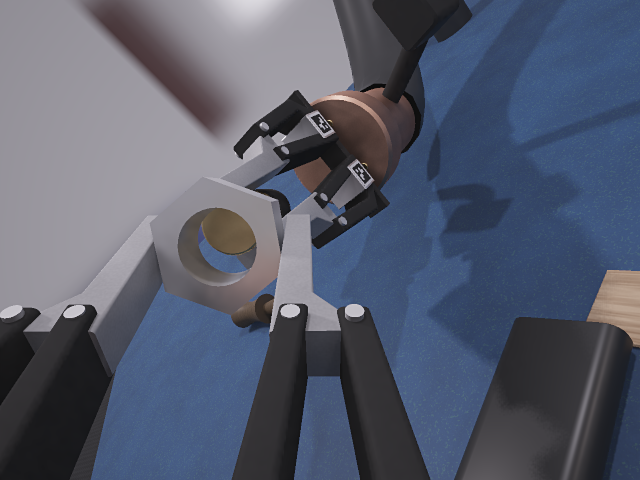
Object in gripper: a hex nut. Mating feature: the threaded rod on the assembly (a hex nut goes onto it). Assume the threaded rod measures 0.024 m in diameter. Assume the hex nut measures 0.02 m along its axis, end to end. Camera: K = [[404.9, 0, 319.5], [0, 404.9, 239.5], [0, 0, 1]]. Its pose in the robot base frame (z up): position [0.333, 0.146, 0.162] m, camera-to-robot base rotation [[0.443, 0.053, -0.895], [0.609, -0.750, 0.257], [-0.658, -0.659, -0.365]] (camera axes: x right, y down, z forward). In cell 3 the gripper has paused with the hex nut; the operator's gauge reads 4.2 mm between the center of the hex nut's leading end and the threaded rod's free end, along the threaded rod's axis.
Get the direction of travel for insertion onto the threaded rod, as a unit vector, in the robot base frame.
[-0.89, 0.36, -0.29]
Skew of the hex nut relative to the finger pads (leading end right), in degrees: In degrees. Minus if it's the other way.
0
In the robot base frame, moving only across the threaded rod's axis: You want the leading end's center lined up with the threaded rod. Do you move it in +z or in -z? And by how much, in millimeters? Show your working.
Move right ≈ -0.9 mm, along [0.45, 0.60, -0.65]
Move down in the image ≈ -5.1 mm, along [-0.06, -0.71, -0.70]
z: -0.9 × -0.65 + -5.1 × -0.7 = 4.2 mm
Answer: 4.2 mm +z
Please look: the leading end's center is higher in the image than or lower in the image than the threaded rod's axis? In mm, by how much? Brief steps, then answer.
Leading end at (232, 239), threaded rod at (231, 224)
Gap along the axis ≈ 4.2 mm
Pushed straight on, it lands at (234, 238)
Its miss has a component of 13.6 px down in the image
Scale that way ≈ 2.68 px/mm
Offset = 13.6 / 2.68 = 5.1 mm
Answer: 5.1 mm lower
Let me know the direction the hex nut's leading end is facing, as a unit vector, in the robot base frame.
[-0.89, 0.36, -0.29]
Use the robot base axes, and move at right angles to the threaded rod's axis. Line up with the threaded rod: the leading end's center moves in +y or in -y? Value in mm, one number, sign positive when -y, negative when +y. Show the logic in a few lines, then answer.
Move right ≈ -0.9 mm, along [0.45, 0.60, -0.65]
Move down in the image ≈ -5.1 mm, along [-0.06, -0.71, -0.70]
y: -0.9 × 0.6 + -5.1 × -0.71 = 3.1 mm
Answer: -3.1
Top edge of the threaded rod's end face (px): (231, 195)
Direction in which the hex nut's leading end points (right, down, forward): [0.01, -0.12, 0.99]
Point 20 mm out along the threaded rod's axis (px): (217, 229)
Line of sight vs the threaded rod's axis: 14°
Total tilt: 0°
